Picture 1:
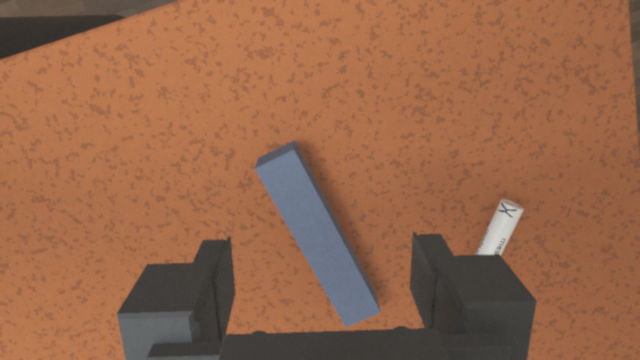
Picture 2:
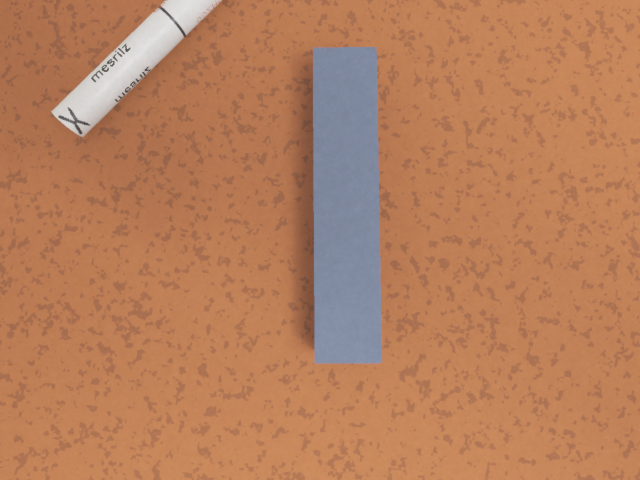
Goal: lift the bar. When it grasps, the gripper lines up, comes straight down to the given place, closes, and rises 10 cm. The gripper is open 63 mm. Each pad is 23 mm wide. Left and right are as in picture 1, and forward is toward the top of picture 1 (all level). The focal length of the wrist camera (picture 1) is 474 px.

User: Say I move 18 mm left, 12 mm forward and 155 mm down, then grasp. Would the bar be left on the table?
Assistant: Yes.

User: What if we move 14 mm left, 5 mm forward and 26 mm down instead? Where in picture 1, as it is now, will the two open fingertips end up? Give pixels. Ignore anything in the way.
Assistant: [207, 222] and [364, 217]

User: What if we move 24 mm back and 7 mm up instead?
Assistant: [234, 335] and [410, 329]

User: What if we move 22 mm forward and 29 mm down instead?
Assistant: [240, 179] and [399, 175]

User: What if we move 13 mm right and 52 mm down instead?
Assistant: [277, 207] and [414, 204]
